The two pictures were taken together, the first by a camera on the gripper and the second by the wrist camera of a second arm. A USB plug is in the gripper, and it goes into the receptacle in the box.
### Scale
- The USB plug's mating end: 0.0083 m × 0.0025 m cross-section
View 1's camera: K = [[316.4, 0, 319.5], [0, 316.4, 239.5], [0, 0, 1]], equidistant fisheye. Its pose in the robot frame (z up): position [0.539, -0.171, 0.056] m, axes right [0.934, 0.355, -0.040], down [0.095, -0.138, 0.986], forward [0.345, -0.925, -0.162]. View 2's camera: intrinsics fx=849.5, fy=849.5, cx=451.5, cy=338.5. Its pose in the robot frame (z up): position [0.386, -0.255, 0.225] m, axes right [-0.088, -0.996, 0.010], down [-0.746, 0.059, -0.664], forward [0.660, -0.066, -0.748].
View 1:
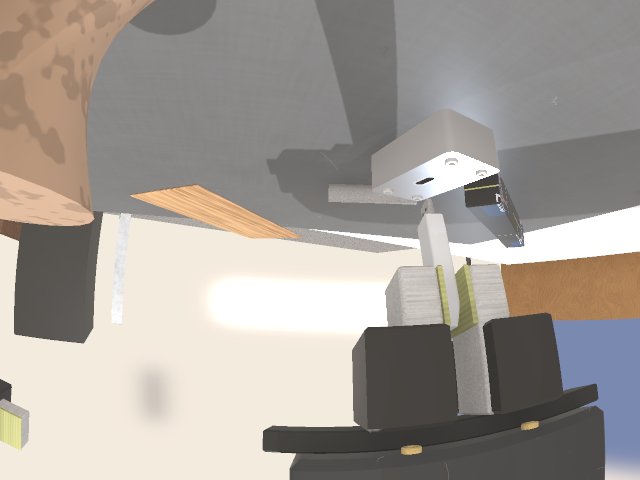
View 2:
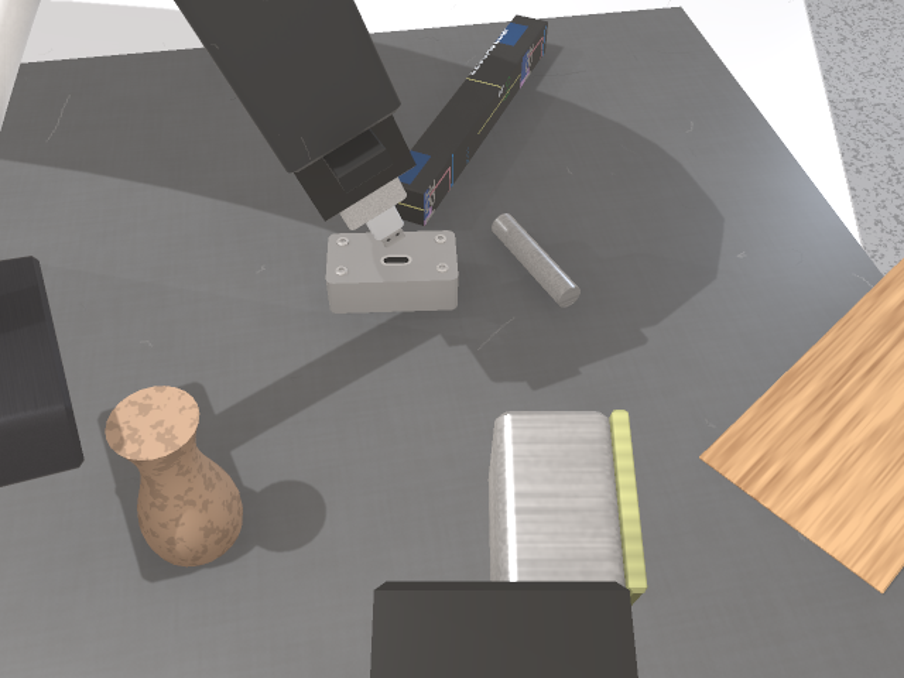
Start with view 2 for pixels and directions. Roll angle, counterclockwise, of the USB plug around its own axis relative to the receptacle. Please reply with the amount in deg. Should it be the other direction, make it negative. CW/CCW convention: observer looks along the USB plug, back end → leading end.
+23

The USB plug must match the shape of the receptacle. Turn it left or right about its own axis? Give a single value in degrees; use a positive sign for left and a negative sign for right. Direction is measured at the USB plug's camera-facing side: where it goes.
+23

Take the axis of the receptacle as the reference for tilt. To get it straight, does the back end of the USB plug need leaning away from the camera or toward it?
Away from the camera

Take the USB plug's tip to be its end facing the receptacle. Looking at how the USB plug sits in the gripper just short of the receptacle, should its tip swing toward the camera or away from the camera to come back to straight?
Its tip should swing 5° toward the camera.

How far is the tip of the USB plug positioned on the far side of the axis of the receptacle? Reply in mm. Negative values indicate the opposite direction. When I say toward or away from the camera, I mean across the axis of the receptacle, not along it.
0.0

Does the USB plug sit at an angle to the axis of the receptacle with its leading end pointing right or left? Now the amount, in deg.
19° right
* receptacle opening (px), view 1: (424, 181)
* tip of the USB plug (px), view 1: (426, 204)
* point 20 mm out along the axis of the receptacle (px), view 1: (426, 234)
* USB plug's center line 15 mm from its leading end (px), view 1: (433, 241)
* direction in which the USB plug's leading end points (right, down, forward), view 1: [0.00, -0.88, 0.48]
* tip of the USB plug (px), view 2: (395, 241)
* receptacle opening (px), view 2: (396, 260)
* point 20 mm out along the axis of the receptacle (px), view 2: (393, 217)
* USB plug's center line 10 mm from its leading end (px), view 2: (384, 222)
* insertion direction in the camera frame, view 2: [-0.01, 0.66, 0.75]
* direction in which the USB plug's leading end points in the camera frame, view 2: [0.31, 0.54, 0.78]
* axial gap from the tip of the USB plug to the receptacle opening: 9.2 mm
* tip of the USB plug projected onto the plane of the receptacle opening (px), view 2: (396, 260)
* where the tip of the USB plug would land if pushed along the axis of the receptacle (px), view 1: (424, 180)
